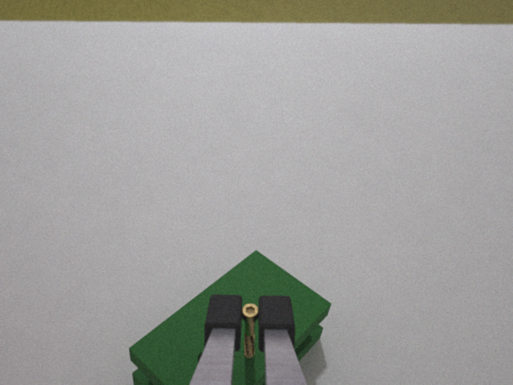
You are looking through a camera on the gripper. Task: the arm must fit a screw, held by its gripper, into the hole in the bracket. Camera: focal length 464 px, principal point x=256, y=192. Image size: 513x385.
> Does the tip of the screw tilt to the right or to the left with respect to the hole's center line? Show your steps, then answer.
Tip at x=249, y=353
20 mm back along its center line: x=250, y=315
If it were straight, that would be at x=256, y=312
The difference has a component of 5.7 px to the left
At about 3.71 px/mm, that's 5.7 / 3.71 = 1.5 mm
Its upper end leans asin(1.5 / 20) = 4° that way, so its tip points to the right
Final answer: right

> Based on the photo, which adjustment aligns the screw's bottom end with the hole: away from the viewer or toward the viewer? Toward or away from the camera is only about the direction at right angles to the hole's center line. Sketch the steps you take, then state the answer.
Tip at x=249, y=353, hole at x=205, y=358
Gap along the axis ≈ 0.3 mm
Pushed straight in, it lands at x=249, y=354
Its miss has a component of 9.3 px away from the viewer
Scale that way ≈ 3.08 px/mm
Offset = 9.3 / 3.08 = 3.0 mm
Final answer: toward

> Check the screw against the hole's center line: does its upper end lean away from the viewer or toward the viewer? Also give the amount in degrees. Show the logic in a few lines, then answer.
If it were straight, the screw would be seen about 32° from end-on
It's seen about 29° from end-on
Its upper end leans 32 - 29 = 3° toward the viewer, so its tip points away from the viewer
Final answer: toward, 3°

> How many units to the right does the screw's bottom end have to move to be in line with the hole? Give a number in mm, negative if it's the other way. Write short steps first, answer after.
Tip at x=249, y=353, hole at x=205, y=358
Gap along the axis ≈ 0.3 mm
Pushed straight in, it lands at x=249, y=354
Its miss has a component of 43.2 px to the right
Scale that way ≈ 3.39 px/mm
Offset = 43.2 / 3.39 = 12.7 mm
Final answer: -12.7

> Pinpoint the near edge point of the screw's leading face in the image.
x=249, y=358

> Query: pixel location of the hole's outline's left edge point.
x=197, y=358

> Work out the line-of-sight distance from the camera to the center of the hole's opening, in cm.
14.5 cm

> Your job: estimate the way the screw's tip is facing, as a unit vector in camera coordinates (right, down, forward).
[-0.02, 0.75, 0.67]
